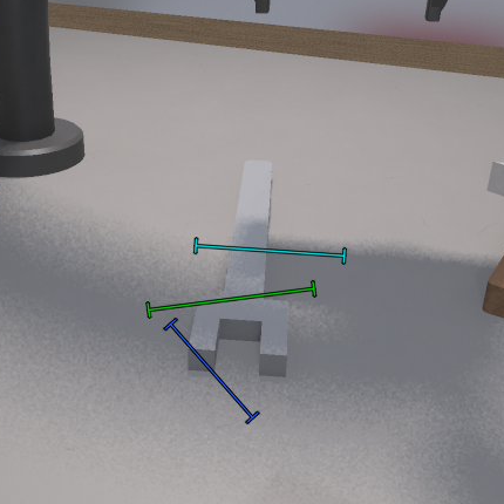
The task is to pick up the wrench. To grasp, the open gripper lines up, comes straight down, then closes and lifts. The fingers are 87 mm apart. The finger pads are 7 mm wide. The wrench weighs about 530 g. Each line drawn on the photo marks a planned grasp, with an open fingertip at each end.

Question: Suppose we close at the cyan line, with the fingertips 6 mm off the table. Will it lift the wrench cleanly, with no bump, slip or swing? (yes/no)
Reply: yes
